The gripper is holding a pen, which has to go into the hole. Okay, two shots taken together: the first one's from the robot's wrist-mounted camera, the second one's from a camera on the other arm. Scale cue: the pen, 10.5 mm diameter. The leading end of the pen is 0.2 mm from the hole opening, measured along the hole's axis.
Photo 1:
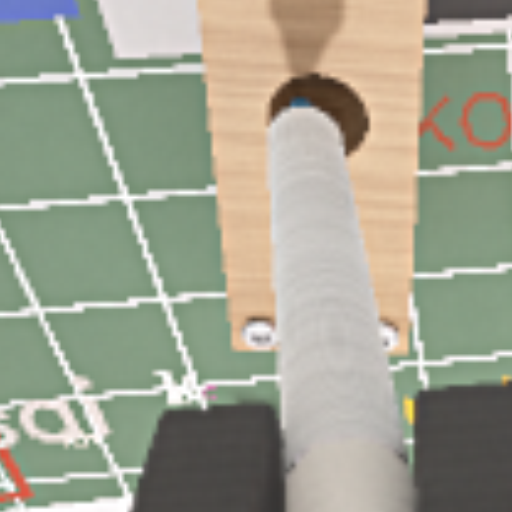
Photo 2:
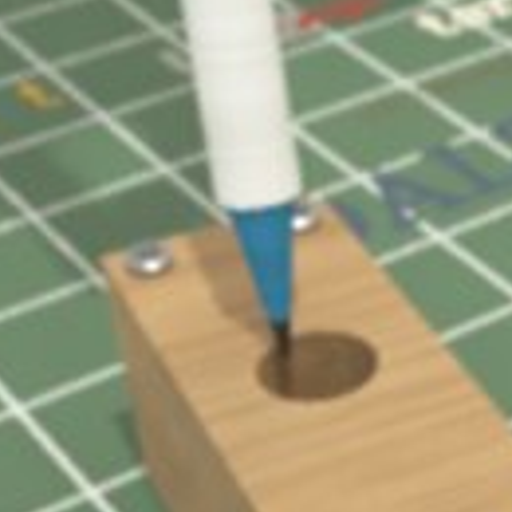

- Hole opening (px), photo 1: (318, 119)
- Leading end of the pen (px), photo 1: (299, 98)
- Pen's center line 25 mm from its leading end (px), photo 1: (305, 149)
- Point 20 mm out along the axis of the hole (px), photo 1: (318, 190)
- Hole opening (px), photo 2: (317, 365)
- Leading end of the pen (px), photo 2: (286, 356)
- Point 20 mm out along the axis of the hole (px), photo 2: (298, 234)
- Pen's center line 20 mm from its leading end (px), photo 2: (261, 210)
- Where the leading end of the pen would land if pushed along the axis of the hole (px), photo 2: (286, 358)
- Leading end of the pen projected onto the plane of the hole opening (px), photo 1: (299, 97)
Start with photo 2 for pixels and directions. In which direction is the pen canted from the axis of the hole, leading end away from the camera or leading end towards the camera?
Towards
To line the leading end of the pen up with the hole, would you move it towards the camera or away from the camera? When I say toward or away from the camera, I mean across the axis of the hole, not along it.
Towards
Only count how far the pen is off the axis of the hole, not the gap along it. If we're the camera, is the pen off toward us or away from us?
away from us
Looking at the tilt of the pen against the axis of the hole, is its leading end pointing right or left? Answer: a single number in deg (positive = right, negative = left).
1
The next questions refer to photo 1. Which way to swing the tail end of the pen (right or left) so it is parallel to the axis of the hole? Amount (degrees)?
3° left
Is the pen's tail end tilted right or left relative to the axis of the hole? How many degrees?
3° right
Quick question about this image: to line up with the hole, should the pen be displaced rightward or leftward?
It should be displaced rightward.
